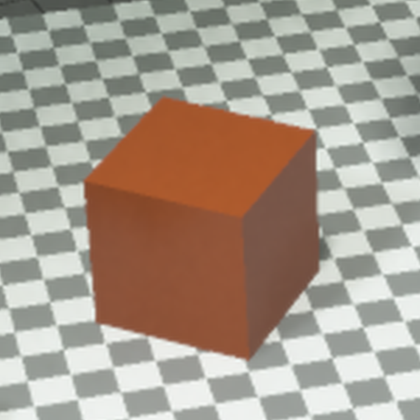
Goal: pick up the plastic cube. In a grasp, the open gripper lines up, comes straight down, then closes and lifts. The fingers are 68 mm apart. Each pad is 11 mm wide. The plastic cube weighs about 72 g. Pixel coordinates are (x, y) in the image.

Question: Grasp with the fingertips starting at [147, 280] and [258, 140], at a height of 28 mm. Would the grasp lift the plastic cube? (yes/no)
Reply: yes
